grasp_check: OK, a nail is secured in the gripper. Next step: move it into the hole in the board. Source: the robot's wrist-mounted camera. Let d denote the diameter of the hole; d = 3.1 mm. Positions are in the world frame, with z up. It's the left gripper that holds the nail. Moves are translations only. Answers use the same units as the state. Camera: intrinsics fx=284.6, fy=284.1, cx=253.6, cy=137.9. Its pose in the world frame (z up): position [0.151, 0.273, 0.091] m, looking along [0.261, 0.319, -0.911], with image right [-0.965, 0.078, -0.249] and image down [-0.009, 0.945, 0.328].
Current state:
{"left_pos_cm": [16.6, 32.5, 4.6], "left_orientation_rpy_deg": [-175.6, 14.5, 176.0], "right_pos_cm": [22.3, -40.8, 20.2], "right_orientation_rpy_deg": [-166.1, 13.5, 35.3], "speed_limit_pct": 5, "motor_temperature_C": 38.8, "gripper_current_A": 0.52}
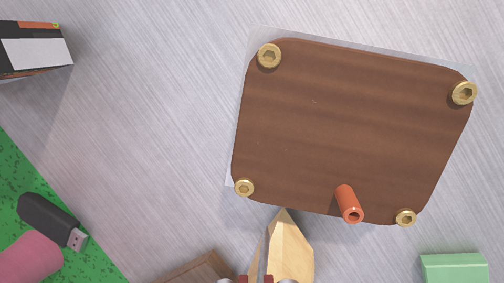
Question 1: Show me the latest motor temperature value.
38.8 C

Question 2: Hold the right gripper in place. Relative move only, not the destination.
[0.0, 0.0, 0.0]

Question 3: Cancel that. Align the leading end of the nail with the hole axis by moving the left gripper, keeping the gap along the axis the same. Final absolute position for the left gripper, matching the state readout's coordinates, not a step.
[14.3, 32.3, 4.2]
